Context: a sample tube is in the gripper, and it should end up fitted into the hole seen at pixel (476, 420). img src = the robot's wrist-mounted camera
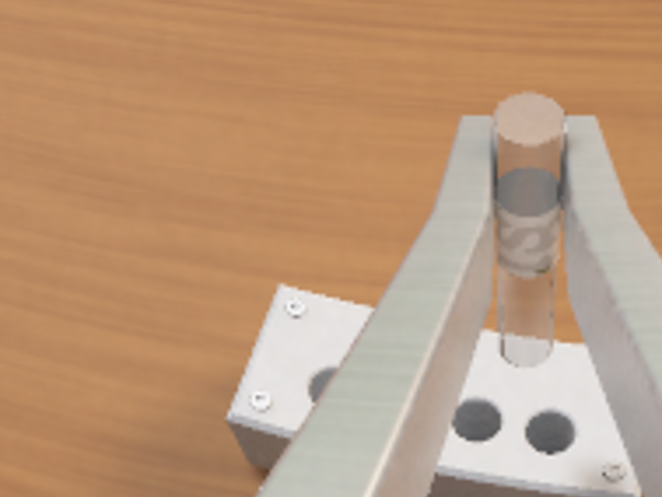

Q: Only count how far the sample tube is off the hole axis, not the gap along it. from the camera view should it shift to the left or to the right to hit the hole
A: to the left
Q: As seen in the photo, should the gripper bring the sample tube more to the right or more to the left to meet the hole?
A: It should bring it more to the left.
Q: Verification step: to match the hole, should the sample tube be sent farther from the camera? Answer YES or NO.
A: NO
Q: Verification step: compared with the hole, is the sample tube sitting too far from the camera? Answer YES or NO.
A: YES
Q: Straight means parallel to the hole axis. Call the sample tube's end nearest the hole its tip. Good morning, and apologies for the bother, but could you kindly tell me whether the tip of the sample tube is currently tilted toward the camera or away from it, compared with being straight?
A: Toward
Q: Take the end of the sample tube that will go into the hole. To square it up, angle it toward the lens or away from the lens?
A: Away from the lens
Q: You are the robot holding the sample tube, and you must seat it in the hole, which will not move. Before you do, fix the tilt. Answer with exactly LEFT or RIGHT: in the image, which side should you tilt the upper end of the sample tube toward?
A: RIGHT
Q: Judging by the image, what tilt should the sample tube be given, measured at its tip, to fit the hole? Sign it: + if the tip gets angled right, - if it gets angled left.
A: -3°
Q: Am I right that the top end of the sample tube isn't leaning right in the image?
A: Yes
